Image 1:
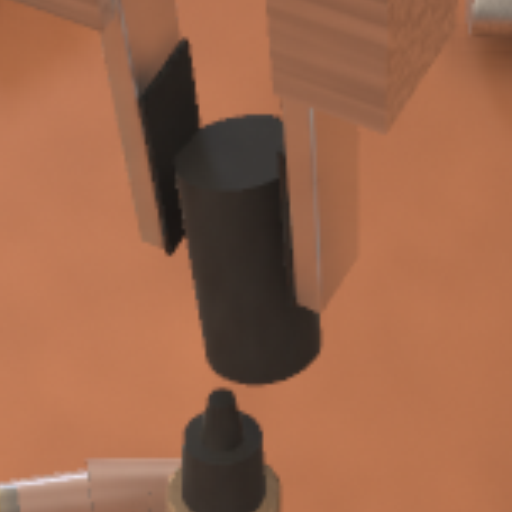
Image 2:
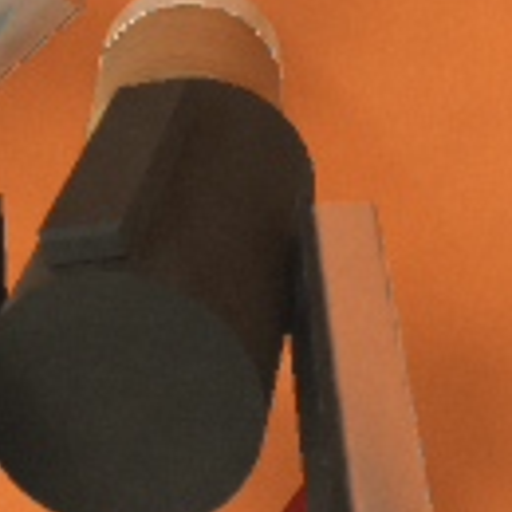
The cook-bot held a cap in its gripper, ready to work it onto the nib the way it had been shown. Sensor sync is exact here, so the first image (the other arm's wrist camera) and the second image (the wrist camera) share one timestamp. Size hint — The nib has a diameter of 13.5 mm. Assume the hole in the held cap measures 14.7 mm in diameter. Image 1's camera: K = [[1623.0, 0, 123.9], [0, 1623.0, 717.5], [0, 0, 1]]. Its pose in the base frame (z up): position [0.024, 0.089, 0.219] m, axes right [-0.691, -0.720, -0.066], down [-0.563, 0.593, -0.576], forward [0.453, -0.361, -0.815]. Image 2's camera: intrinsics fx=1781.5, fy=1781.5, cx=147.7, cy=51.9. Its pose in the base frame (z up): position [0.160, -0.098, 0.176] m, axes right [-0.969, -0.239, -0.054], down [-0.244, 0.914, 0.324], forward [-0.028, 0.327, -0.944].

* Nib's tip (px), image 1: (221, 397)
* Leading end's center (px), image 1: (263, 348)
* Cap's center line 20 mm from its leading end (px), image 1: (248, 234)
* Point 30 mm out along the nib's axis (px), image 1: (217, 232)
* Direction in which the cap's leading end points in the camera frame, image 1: [0.17, 0.62, 0.77]
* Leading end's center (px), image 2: (201, 184)
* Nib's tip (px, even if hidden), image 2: (173, 266)
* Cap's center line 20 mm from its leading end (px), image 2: (155, 304)
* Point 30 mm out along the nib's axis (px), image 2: (153, 473)
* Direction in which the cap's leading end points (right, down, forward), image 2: [0.18, -0.32, 0.93]
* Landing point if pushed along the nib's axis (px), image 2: (202, 165)
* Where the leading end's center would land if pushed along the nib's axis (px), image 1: (263, 366)

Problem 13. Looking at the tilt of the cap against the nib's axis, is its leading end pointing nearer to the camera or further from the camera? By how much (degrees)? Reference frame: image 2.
1° nearer

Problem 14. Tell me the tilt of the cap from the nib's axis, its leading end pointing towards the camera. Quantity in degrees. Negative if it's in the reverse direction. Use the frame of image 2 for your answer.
1

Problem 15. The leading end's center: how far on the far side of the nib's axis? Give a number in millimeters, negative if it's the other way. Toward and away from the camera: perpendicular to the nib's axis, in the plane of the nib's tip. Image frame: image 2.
-8.8

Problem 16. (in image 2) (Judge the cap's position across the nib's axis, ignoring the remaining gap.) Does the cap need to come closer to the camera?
No.

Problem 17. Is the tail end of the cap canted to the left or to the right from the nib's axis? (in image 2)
Left

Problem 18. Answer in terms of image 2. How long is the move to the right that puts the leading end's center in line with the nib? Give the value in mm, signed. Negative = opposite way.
-1.7

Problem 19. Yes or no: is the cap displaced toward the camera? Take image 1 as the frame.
No
